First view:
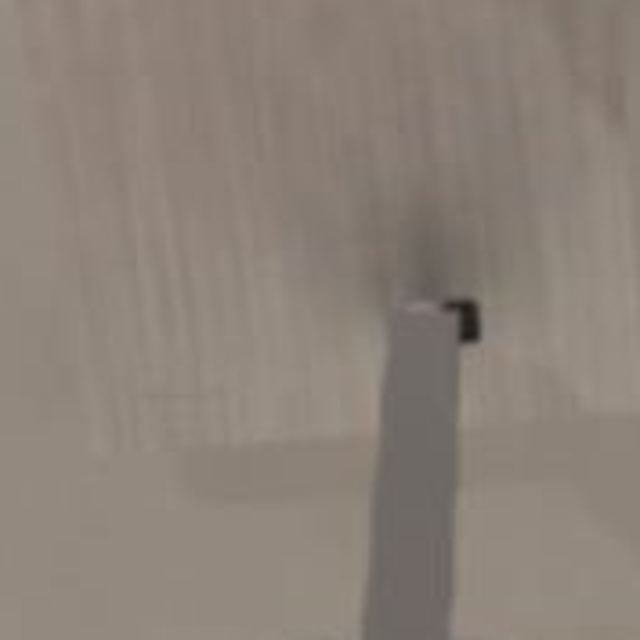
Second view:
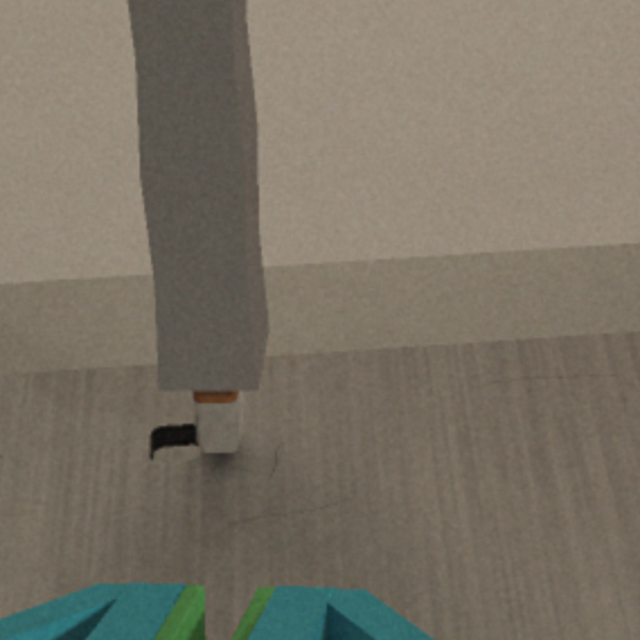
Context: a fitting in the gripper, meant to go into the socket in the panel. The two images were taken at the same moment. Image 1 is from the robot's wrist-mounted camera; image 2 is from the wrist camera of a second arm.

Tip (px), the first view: [425, 318]
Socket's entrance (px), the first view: [460, 322]
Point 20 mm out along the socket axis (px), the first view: [462, 432]
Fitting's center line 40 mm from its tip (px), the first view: [411, 575]
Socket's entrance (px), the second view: [175, 442]
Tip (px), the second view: [221, 440]
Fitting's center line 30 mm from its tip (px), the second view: [191, 19]
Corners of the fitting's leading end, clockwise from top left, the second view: [206, 428], [241, 428], [236, 453], [201, 453]
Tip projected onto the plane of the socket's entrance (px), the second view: [221, 447]
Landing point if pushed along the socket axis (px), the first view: [425, 315]
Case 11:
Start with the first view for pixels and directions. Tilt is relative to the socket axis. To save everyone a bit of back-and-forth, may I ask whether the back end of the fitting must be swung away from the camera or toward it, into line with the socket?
Toward
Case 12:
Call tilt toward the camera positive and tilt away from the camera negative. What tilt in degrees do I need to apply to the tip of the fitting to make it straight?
-2°
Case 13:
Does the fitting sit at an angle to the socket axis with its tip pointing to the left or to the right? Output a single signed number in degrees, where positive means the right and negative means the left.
+1
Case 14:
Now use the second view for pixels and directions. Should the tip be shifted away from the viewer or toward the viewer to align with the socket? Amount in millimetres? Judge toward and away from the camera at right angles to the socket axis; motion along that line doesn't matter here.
Away, 1.2 mm
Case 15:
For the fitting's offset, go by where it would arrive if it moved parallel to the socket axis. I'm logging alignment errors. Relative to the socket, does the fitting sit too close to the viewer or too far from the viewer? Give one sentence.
It sits too close to the viewer.
